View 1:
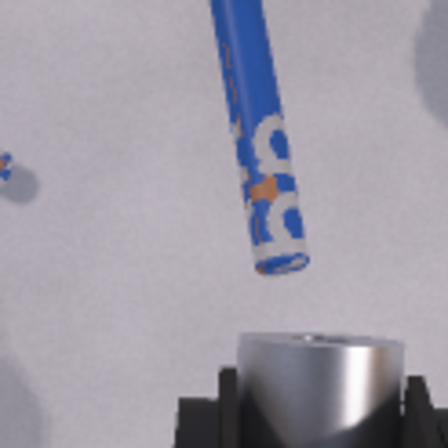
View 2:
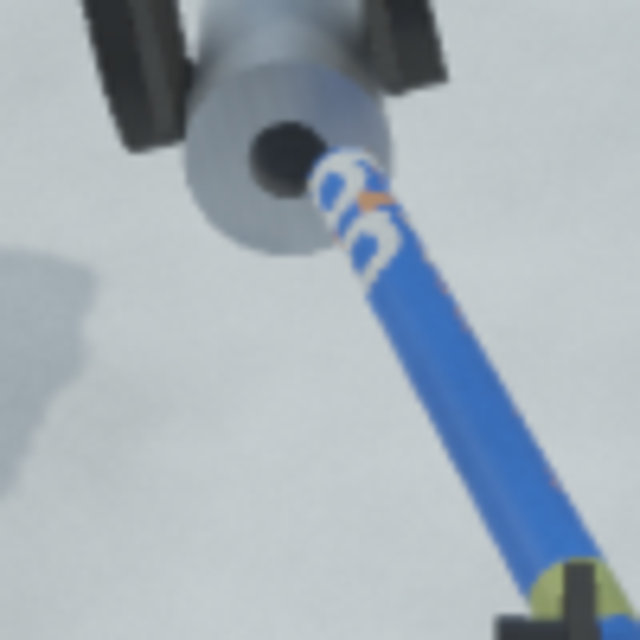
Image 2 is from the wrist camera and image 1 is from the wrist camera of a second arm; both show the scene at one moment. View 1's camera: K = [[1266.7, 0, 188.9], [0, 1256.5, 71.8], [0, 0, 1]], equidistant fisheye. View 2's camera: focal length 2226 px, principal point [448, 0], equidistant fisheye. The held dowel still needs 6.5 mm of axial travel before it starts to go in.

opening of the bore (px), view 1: [321, 339]
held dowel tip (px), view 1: [283, 270]
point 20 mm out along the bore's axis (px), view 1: [333, 133]
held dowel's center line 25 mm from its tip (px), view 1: [241, 32]
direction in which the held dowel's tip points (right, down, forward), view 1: [0.15, 0.92, -0.36]
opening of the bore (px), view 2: [288, 160]
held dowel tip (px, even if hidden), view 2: [342, 174]
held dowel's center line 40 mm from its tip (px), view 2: [534, 525]
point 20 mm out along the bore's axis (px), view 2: [290, 267]
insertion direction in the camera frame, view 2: [-0.07, -0.29, 0.95]
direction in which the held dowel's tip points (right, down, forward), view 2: [-0.32, -0.46, 0.83]
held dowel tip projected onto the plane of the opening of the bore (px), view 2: [340, 142]
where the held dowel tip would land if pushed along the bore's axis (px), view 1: [279, 337]
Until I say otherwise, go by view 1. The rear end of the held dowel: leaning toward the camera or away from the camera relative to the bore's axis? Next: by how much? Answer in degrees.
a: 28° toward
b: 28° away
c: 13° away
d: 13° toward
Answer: c
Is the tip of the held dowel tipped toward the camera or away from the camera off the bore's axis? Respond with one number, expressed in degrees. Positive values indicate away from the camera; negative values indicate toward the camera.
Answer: -13
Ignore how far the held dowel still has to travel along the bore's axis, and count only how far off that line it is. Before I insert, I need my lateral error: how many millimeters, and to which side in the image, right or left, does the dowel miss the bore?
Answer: 4 mm, left
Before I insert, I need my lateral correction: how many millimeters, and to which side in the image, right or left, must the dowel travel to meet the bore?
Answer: 4 mm, right
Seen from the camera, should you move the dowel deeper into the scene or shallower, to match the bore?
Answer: Deeper
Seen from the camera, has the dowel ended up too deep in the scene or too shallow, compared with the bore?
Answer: Too shallow
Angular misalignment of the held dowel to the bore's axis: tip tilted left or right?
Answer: right
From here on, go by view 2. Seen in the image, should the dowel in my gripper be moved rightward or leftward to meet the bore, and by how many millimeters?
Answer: Leftward, 4 mm
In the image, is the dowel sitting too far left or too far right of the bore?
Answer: Right
